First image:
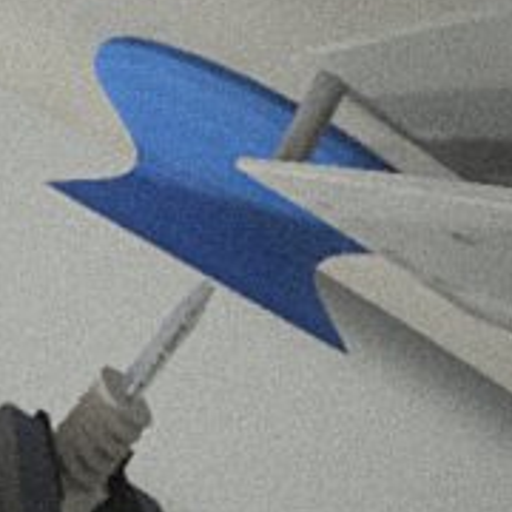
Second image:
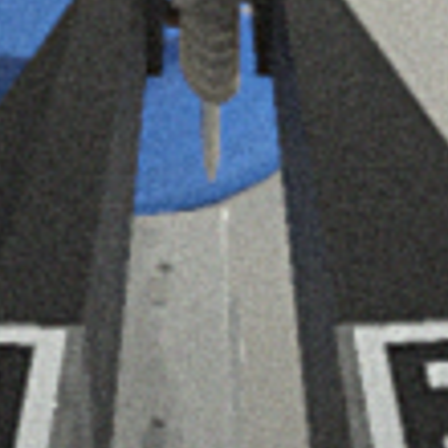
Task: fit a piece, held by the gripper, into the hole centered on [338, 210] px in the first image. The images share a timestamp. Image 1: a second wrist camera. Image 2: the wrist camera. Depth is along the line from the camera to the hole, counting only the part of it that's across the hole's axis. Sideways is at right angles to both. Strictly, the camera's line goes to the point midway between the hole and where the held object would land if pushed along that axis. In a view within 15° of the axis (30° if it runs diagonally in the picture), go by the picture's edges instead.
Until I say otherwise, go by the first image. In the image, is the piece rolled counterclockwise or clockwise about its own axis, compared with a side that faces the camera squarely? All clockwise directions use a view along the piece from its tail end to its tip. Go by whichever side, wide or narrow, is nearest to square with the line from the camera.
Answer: clockwise
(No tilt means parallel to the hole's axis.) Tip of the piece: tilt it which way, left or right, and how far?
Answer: 7° to the left
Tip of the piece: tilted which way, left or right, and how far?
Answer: 7° to the right
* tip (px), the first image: (210, 282)
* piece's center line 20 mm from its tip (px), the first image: (118, 404)
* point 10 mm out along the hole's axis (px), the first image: (301, 278)
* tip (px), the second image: (209, 173)
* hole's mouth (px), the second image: (160, 283)
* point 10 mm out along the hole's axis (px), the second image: (149, 229)
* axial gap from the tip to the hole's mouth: 16.5 mm
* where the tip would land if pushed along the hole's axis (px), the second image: (224, 263)
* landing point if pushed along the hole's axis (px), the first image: (270, 172)
